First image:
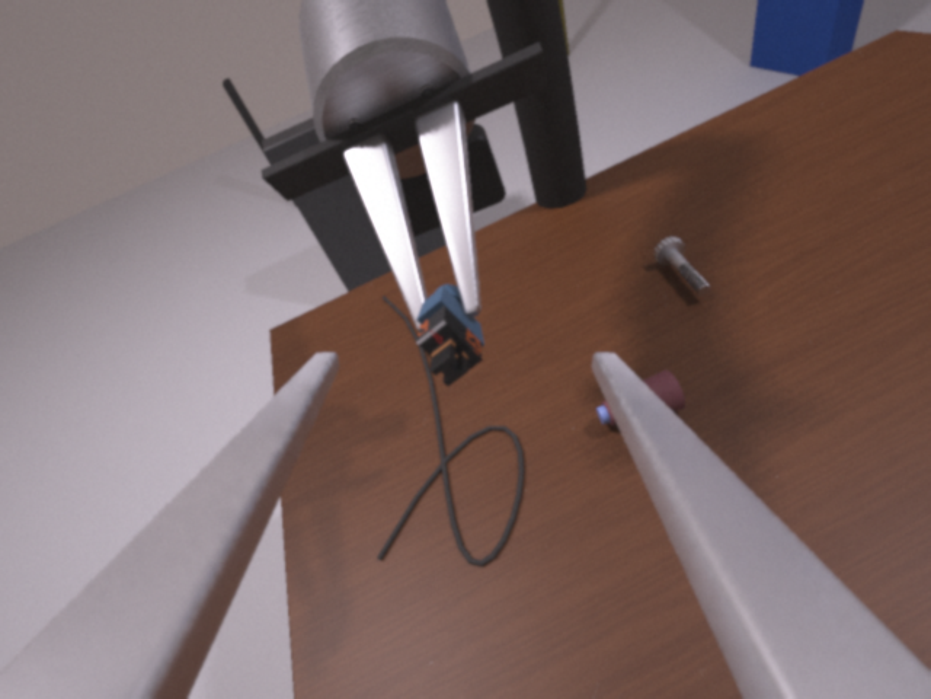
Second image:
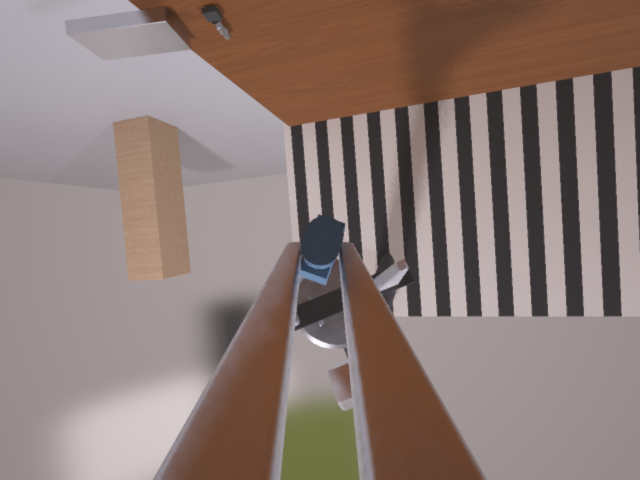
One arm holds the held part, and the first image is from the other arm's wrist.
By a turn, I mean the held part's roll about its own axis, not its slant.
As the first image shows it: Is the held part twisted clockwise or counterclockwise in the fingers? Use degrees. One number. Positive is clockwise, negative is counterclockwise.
-20
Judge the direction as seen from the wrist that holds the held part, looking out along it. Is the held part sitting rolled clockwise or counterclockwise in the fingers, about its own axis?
clockwise
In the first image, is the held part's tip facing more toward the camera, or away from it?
toward
